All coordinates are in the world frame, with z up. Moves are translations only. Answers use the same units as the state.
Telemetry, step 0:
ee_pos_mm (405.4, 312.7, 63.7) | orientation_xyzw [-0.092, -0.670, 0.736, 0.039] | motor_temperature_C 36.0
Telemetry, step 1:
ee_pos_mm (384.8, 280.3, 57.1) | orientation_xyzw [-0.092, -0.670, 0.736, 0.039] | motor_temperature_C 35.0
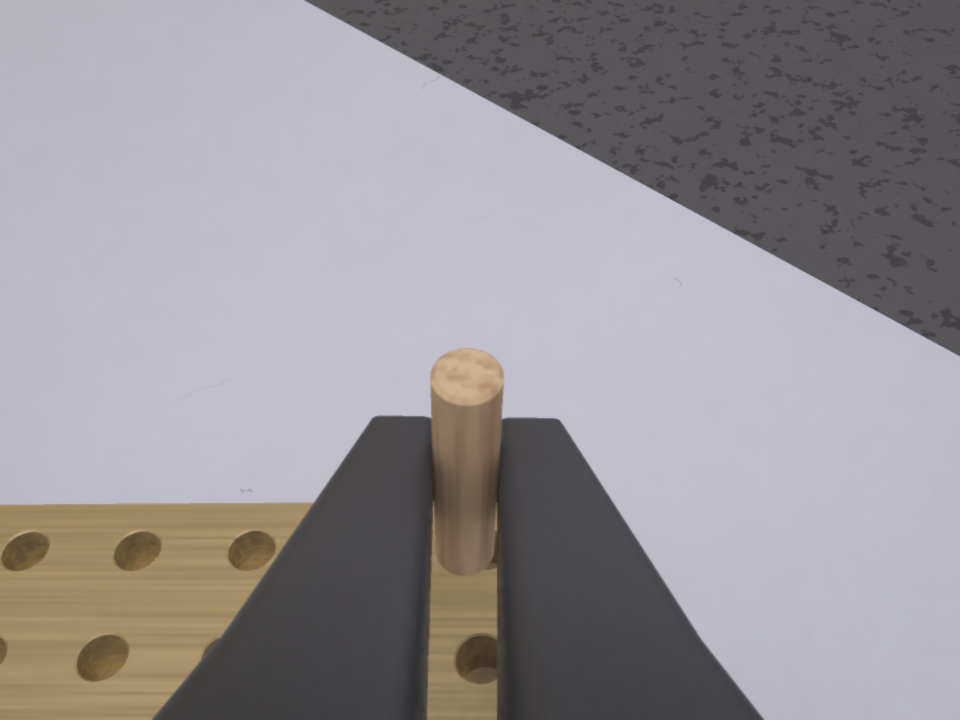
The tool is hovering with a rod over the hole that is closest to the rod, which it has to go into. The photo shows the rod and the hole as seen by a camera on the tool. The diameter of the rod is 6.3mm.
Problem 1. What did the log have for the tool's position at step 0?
(405.4, 312.7, 63.7)

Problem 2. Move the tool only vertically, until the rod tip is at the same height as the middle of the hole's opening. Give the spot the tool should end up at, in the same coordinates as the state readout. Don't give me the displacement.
(384.8, 280.3, 26.3)

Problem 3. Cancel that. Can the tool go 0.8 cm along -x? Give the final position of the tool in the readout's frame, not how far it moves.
(376.8, 280.3, 57.1)
